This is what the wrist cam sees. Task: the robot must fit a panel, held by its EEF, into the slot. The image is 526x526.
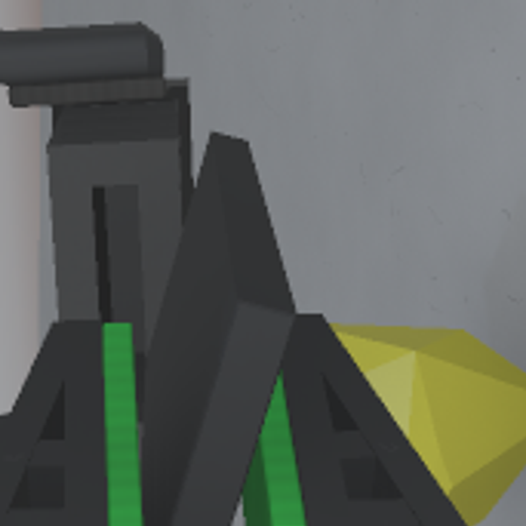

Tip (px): (195, 252)
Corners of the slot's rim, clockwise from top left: (91, 186), (137, 184), (150, 422), (106, 424)
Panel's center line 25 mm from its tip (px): (199, 314)
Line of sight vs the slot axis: 15°
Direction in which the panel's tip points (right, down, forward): [0.05, -0.33, 0.94]
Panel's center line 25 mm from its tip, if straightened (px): (199, 314)
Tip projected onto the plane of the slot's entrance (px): (195, 252)
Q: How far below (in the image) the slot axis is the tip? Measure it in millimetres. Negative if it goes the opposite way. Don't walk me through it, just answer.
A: -6
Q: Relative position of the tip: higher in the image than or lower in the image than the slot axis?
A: Higher
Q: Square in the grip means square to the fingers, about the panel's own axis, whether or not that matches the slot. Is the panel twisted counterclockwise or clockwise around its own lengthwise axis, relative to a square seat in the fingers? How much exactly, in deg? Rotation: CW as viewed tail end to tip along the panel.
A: Clockwise, 16°
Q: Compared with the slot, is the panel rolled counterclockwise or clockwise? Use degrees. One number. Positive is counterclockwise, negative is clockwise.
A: -18
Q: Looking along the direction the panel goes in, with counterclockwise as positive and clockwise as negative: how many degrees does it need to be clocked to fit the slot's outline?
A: 18°
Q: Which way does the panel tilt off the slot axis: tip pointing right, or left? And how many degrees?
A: 0°
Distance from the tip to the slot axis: 10 mm
